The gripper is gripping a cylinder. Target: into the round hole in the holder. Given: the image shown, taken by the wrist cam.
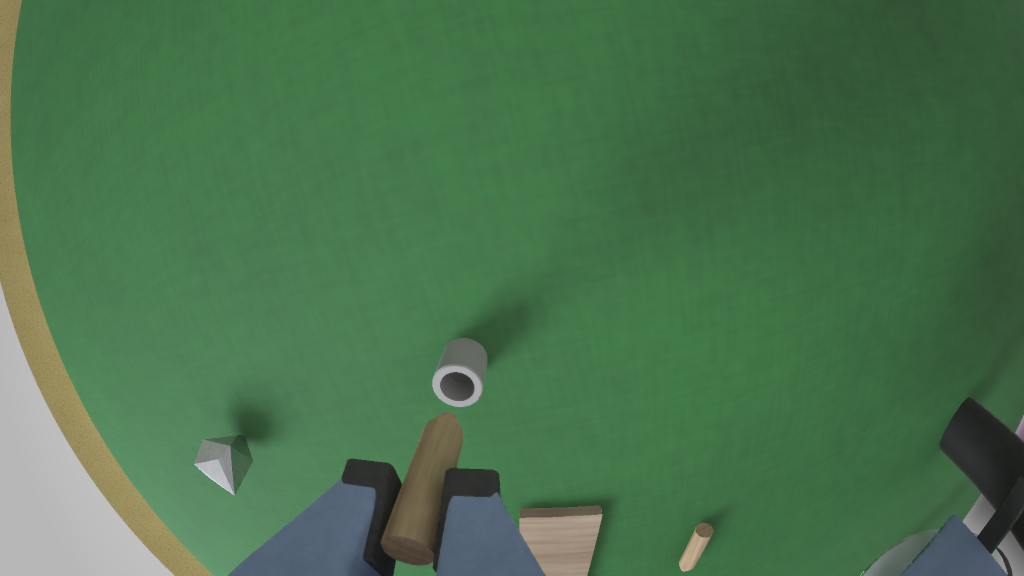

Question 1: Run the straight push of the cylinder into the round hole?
Yes. It's lined up and straight, so push it straight in.
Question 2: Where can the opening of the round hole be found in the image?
[457, 387]
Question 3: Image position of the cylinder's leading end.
[448, 418]
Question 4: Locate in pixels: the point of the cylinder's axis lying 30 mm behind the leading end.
[418, 516]
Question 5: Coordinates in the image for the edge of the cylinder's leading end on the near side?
[450, 412]
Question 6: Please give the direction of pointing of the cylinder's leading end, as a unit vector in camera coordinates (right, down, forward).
[0.05, -0.32, 0.95]
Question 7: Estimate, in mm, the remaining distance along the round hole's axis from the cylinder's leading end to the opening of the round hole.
14.2 mm
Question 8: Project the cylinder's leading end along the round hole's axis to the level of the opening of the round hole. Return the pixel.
[457, 387]
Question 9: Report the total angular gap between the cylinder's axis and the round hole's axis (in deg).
2°
